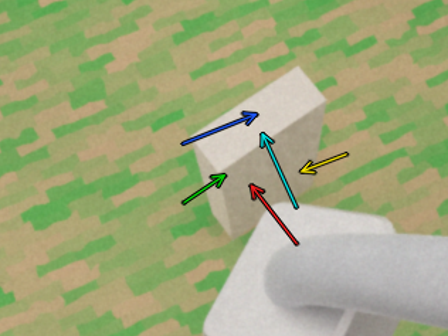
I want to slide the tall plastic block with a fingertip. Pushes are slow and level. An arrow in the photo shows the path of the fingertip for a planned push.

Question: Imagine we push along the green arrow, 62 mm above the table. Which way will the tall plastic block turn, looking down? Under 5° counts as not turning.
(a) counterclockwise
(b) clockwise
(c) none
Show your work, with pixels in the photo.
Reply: The push goes from (183, 202) to (224, 175).
In the photo, it goes mostly right.
The center of mass is at (261, 164). Projected to the push's height, it's at (260, 151).
The push's line passes through the center of mass.
Pushing right, through the center of mass, slides it with almost no turn.
Answer: c
